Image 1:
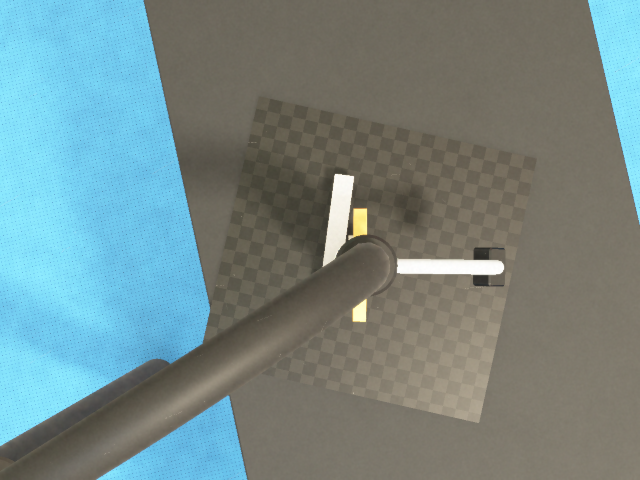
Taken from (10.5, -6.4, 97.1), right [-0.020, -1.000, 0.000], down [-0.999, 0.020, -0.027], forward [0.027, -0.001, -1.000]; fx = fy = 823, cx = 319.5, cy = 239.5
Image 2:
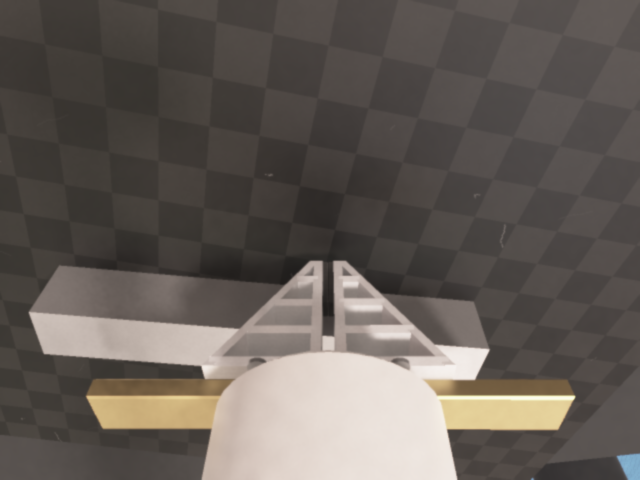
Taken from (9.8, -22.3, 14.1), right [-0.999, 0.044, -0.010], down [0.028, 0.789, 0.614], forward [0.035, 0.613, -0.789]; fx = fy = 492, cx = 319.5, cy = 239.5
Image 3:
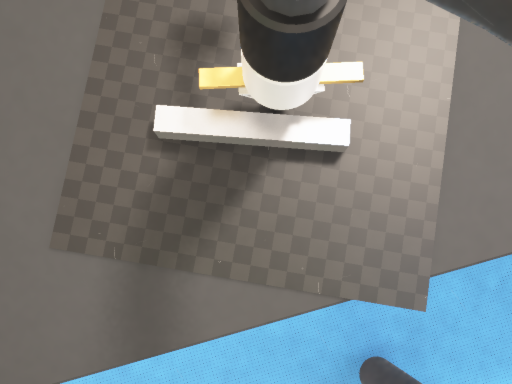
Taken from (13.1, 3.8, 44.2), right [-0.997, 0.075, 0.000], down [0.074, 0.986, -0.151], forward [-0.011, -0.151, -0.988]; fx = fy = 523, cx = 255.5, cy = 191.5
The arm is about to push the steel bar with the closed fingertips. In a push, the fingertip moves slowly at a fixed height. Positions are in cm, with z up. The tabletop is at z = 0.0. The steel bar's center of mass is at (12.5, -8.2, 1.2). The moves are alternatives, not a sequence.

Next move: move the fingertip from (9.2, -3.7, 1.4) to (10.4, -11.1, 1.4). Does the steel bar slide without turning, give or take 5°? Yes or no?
No

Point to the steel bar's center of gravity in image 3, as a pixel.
(252, 129)

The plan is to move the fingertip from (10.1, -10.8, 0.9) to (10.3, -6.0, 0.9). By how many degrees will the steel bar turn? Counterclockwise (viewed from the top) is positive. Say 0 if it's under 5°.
-24

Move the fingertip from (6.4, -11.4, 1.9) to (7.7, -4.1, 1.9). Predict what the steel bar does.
It slides, and turns clockwise by about 30° (seen from above).

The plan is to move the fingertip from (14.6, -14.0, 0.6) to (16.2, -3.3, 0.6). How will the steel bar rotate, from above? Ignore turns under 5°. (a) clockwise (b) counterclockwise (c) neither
b

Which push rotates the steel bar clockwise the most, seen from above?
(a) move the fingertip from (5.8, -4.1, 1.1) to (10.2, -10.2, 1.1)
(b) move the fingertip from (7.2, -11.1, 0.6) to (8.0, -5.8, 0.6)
(b)

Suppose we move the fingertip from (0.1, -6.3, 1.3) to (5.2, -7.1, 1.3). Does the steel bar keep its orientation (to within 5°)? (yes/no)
yes

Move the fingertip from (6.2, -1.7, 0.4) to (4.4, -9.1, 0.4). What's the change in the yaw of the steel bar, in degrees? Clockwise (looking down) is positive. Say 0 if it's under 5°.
-21

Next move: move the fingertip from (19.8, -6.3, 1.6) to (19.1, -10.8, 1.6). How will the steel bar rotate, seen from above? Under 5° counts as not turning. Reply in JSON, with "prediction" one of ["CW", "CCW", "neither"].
{"prediction": "CW"}

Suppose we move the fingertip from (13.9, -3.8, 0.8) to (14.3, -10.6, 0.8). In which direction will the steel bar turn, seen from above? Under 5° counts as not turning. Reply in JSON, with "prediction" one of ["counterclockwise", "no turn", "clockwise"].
{"prediction": "clockwise"}
